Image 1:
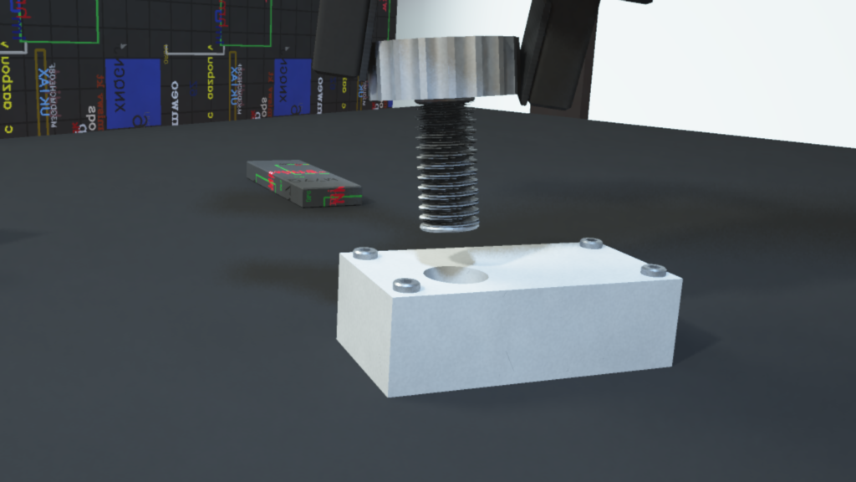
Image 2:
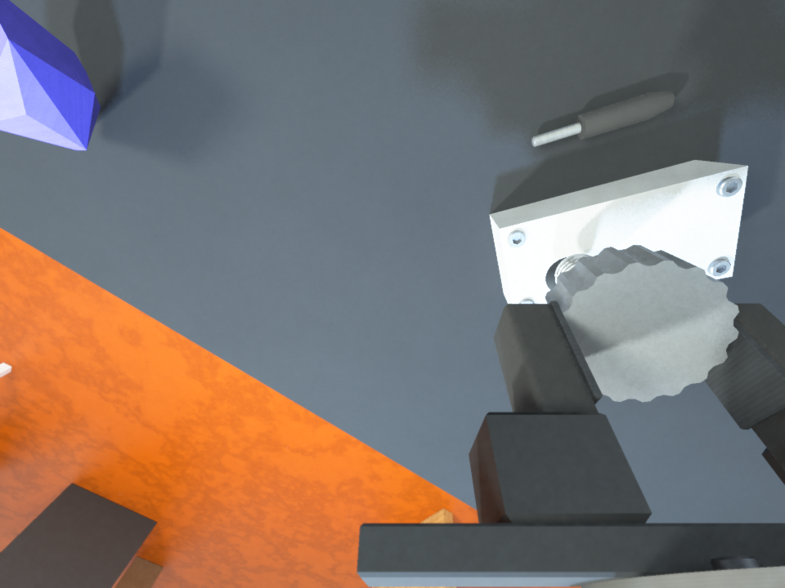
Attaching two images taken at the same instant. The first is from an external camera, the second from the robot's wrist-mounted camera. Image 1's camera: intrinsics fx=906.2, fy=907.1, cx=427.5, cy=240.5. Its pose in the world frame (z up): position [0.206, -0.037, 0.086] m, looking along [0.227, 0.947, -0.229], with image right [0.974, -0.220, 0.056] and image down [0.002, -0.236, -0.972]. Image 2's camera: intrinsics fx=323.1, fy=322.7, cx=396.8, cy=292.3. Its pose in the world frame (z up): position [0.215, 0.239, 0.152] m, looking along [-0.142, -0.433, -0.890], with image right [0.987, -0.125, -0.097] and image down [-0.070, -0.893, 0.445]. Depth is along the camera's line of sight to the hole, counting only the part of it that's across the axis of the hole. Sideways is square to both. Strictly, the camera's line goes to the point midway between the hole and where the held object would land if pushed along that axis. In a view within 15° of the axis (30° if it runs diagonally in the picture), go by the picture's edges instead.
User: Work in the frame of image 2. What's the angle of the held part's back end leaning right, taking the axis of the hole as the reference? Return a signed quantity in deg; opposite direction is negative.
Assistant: -1
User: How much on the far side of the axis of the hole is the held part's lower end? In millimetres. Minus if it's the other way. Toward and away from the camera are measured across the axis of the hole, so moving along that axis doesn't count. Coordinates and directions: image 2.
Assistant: -5
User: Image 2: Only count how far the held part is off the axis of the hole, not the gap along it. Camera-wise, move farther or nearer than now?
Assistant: Farther
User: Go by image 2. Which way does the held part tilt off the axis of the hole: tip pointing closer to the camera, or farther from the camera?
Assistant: farther
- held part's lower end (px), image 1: (449, 228)
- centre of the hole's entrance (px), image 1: (455, 274)
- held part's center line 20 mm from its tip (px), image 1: (446, 150)
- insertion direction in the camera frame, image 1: [-0.06, 0.97, 0.23]
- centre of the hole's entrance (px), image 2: (567, 276)
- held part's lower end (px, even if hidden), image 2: (577, 273)
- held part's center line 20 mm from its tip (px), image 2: (597, 293)
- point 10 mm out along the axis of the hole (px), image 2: (576, 286)
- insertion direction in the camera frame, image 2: [0.10, -0.45, 0.89]
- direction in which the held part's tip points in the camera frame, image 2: [0.19, -0.38, 0.91]
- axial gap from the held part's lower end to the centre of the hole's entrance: 11 mm
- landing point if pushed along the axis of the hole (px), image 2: (566, 262)
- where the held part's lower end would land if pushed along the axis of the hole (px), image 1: (447, 268)
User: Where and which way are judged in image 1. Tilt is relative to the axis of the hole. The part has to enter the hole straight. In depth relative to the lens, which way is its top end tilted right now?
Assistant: Away from the lens
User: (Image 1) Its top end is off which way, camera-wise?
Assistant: Away from the camera.
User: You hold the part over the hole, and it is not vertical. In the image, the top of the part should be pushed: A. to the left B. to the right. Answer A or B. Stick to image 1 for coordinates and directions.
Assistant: B
